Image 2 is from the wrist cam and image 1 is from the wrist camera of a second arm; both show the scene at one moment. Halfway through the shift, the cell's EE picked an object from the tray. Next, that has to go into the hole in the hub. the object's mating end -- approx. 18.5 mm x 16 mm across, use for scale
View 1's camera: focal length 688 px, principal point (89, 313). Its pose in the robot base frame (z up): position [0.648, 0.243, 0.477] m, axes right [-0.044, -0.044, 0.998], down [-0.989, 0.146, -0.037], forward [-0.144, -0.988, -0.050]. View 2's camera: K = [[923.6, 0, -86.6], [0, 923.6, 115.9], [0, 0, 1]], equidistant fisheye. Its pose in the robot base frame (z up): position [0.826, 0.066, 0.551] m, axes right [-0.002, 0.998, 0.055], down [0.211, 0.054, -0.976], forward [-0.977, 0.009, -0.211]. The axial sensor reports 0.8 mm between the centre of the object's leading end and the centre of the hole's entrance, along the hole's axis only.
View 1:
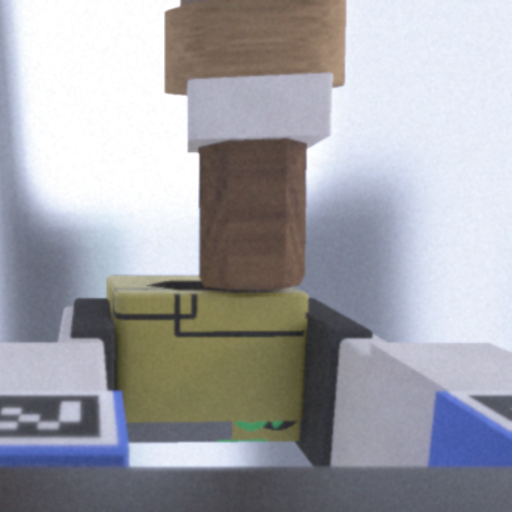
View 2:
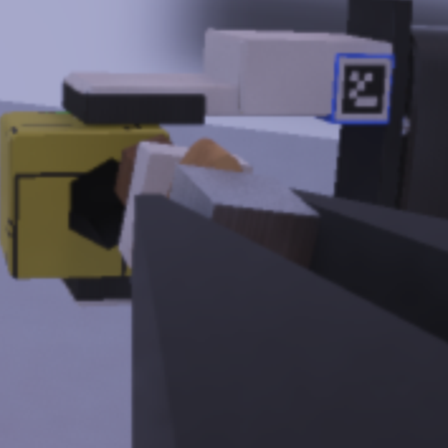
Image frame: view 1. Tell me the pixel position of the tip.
(251, 286)
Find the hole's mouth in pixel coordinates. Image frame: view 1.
(201, 285)
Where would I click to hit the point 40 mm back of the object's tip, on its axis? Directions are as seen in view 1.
(253, 52)
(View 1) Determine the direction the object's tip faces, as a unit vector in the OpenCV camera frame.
[0.02, 0.99, 0.12]
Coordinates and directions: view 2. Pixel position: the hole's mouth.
(110, 204)
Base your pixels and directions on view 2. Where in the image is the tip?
(151, 172)
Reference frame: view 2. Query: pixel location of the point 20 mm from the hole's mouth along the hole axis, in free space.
(130, 230)
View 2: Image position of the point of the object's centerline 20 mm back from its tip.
(173, 197)
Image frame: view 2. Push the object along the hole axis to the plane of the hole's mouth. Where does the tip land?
(150, 171)
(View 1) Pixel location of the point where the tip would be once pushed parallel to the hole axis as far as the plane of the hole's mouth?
(251, 290)
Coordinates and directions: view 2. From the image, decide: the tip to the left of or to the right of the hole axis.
Right
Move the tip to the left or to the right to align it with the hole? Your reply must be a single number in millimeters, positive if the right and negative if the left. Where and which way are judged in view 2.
-9
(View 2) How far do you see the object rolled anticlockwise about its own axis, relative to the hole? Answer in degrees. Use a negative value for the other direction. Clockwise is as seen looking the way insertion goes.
-9
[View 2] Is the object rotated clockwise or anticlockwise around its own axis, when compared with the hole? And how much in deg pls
Clockwise, 9 degrees
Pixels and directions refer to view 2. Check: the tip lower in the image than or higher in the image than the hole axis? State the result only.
Higher
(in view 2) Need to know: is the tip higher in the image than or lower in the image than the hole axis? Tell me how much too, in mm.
Higher, 7 mm
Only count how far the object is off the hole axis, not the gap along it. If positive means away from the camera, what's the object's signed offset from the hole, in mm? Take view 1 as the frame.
-7 mm
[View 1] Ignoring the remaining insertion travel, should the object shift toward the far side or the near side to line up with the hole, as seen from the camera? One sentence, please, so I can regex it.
It should shift toward the far side.
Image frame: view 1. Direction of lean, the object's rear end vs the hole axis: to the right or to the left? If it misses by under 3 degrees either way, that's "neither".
neither
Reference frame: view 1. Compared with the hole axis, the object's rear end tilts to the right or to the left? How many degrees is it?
Left, 1 degree
